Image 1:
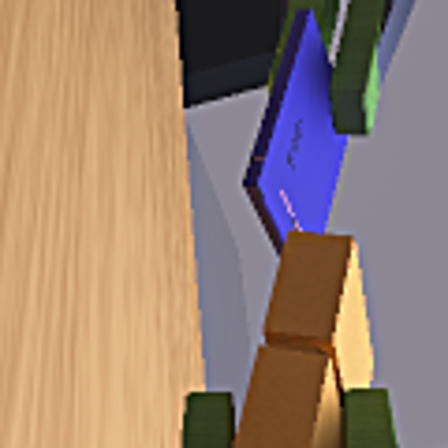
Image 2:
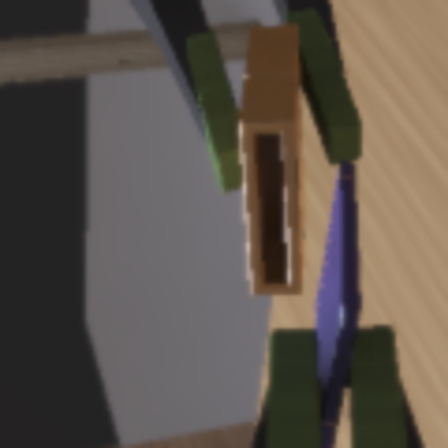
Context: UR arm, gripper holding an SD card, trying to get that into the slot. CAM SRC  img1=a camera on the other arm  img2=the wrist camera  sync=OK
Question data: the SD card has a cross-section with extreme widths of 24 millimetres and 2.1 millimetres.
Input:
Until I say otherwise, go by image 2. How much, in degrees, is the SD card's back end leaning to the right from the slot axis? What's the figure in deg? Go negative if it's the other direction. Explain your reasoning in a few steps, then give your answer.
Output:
Leading end at [334, 235]
30 mm back along its center line: [335, 381]
If it were straight, that would be at [339, 379]
The difference has a component of 3.8 px to the left
At about 8.75 px/mm, that's 3.8 / 8.75 = 0.4 mm
Its back end leans asin(0.4 / 30) = 1° that way, so its leading end points to the right
=> -1

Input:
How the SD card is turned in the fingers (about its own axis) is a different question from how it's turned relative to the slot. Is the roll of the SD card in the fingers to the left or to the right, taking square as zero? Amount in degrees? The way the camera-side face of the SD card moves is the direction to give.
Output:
10 deg right

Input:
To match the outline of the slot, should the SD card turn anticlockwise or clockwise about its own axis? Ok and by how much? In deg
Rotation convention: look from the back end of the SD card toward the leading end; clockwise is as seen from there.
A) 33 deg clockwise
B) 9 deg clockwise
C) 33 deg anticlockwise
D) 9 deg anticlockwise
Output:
D
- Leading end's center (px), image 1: [277, 242]
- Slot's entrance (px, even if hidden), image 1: [334, 299]
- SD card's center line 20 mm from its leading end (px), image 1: [309, 127]
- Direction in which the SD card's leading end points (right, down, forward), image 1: [-0.25, 0.75, -0.62]
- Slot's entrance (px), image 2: [272, 212]
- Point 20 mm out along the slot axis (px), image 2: [267, 294]
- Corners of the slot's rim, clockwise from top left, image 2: [254, 133], [281, 133], [288, 285], [263, 285]
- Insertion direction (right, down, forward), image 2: [0.03, -0.45, 0.89]
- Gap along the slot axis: 7.3 mm
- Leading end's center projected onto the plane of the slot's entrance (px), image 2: [333, 207]
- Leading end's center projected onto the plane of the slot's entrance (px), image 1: [265, 288]
